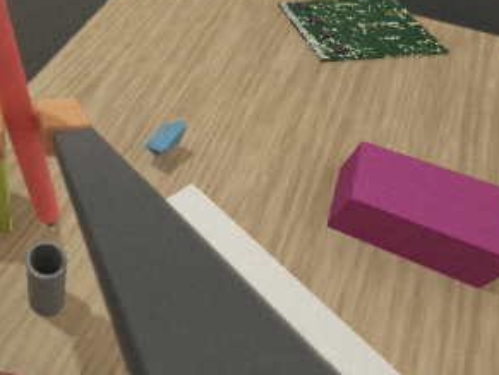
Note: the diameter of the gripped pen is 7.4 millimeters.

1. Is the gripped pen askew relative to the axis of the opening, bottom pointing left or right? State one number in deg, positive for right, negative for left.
9.0

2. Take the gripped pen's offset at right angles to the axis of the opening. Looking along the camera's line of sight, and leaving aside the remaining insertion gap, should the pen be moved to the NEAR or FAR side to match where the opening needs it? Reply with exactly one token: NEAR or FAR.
NEAR

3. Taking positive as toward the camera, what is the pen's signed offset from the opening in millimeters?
-2.3 mm
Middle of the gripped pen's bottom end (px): [52, 228]
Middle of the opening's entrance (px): [46, 259]
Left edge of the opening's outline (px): [29, 258]
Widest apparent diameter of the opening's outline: 34 px
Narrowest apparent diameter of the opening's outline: 31 px
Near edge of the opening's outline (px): [46, 275]
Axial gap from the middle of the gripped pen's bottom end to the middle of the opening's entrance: 17.0 mm
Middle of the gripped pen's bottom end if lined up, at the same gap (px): [46, 235]
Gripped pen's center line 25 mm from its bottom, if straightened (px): [53, 184]
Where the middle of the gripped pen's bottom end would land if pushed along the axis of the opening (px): [52, 252]
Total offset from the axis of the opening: 3.0 mm
